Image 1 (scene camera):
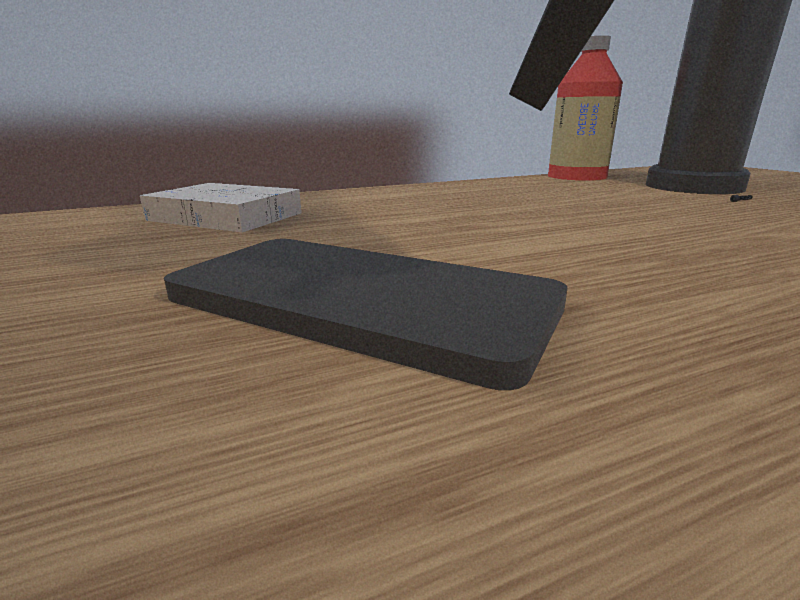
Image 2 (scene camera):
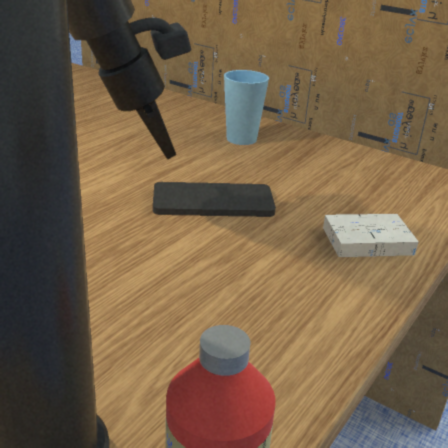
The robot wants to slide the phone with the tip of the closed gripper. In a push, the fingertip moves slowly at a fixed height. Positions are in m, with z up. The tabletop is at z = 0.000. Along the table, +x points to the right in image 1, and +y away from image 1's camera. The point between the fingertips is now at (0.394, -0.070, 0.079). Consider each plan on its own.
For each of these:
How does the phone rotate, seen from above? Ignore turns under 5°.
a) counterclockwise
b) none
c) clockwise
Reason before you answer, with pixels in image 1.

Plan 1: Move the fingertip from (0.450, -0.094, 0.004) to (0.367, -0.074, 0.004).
Center of mass: (358, 290)
Path: (668, 314) to (445, 296)
Looking along the push, its line passes 0.002 m right of the center of mass.
That leaves almost no lever to turn it.
Answer: b

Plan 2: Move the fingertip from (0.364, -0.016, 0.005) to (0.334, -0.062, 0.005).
Center of mass: (358, 290)
Path: (429, 254) to (369, 285)
The line of the push goes through the center of mass.
That leaves almost no lever to turn it.
Answer: b
